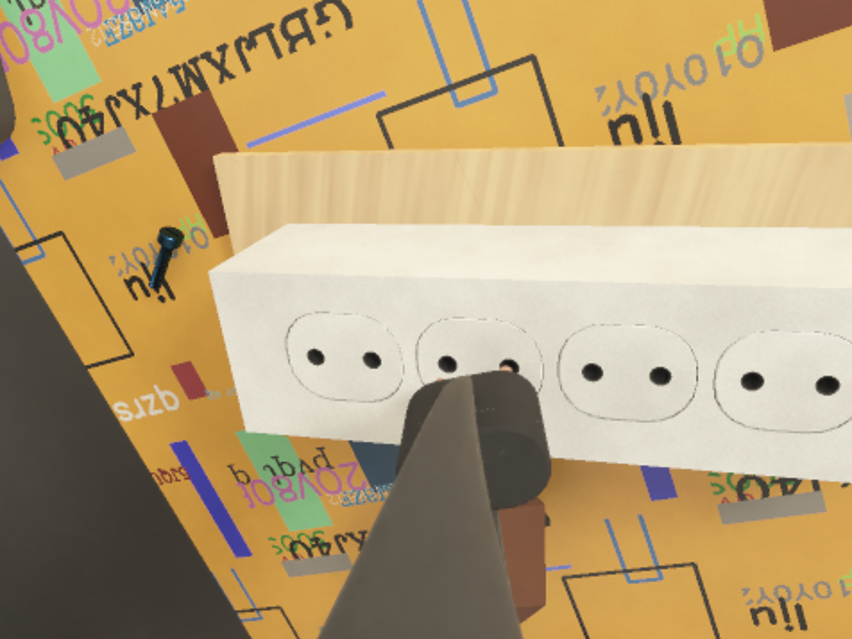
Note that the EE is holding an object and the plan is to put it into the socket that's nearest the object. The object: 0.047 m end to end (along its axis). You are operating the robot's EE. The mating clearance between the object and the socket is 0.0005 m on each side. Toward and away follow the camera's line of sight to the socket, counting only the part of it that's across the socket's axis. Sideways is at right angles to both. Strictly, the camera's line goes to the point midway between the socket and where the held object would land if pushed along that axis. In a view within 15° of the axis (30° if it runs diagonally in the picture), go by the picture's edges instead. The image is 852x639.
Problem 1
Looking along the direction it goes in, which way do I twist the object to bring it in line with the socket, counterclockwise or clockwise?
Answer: Twist it 7° clockwise.
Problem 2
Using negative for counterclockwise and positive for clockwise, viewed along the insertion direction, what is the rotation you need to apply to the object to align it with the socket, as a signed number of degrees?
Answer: +7°
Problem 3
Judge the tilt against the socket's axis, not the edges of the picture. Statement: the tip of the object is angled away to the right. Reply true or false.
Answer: false
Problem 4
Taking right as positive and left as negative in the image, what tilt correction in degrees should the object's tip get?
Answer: 11°
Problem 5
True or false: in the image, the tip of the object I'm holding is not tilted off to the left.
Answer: False
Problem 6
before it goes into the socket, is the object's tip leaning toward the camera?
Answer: no
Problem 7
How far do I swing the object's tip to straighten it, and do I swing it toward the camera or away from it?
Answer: 9°, toward the camera
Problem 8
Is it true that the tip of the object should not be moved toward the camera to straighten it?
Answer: No
